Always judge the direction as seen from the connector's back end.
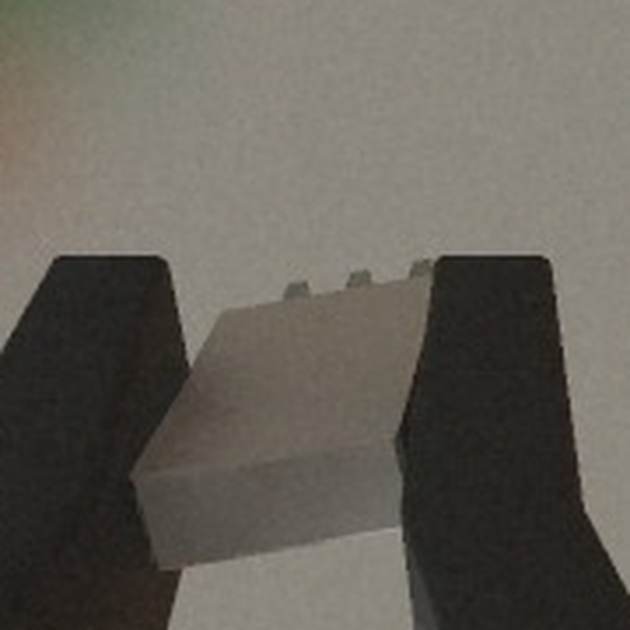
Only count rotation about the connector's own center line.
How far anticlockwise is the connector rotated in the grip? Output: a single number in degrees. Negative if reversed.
10
